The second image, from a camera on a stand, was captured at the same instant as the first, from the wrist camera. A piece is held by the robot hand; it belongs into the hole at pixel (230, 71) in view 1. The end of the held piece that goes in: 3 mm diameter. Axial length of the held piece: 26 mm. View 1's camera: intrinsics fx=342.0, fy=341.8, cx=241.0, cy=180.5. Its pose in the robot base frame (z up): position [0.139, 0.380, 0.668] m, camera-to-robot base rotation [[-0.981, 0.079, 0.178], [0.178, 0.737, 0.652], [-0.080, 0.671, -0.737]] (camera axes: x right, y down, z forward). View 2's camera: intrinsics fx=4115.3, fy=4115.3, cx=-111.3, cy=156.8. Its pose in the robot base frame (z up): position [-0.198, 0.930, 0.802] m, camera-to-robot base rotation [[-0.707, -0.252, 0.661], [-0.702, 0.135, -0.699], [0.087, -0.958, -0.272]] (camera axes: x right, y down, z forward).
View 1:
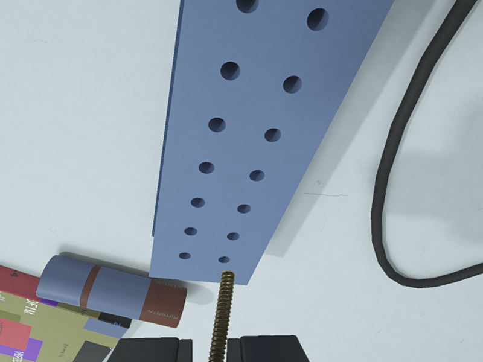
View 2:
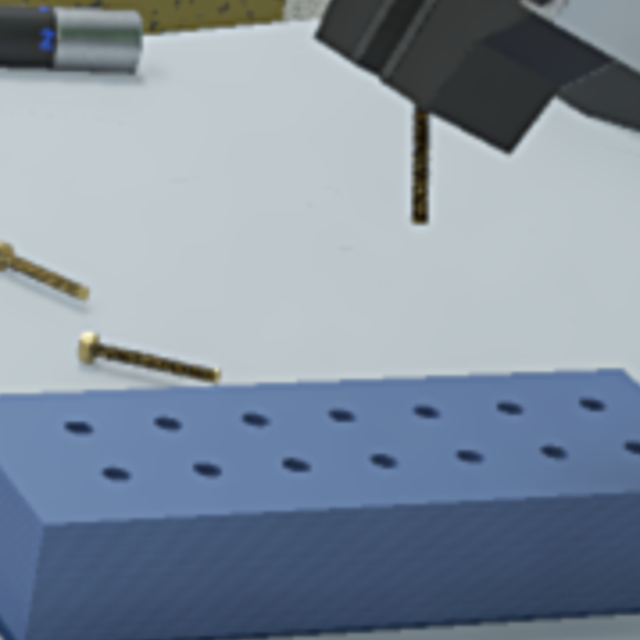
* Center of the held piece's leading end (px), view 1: [228, 273]
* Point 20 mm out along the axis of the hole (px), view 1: [232, 122]
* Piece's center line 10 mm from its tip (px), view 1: [221, 323]
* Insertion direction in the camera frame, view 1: [-0.05, -0.70, 0.72]
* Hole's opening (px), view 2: [510, 408]
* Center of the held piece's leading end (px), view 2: [419, 222]
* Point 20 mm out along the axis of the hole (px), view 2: [534, 294]
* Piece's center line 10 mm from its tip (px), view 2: [420, 160]
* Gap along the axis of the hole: 35.3 mm
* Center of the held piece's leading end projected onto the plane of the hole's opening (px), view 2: [378, 429]
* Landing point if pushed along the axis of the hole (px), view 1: [226, 160]

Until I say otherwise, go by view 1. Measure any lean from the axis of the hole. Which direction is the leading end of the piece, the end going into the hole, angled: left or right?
right

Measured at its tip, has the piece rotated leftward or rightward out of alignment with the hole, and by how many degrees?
Rightward, 9°

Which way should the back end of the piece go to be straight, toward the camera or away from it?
Toward the camera, by 5°.

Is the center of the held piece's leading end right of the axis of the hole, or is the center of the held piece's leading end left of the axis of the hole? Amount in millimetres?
1.7 mm left

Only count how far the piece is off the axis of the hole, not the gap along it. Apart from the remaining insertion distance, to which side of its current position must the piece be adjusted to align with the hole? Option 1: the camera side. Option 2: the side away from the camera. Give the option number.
1

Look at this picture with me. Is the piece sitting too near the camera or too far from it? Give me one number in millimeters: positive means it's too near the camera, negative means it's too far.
-26.2 mm
